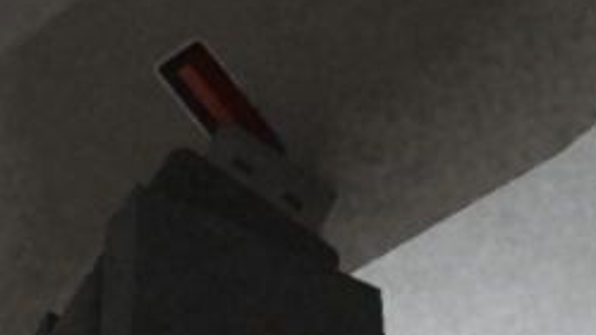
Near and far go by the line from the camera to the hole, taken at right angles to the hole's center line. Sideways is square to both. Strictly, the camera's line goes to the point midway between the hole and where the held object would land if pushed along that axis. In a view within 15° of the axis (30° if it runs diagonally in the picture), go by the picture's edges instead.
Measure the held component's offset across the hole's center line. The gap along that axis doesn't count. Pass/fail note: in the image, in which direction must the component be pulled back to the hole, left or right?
Left
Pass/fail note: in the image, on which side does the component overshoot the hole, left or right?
Right
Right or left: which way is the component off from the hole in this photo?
It's off to the right.
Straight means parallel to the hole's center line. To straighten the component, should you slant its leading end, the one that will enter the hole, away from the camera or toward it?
toward
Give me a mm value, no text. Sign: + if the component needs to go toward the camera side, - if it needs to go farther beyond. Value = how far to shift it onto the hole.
3.1
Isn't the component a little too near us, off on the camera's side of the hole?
No
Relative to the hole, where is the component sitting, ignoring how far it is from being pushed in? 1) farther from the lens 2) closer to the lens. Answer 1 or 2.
1
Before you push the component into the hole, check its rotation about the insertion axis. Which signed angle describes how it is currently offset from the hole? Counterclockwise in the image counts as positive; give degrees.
+19°
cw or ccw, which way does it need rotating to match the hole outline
cw
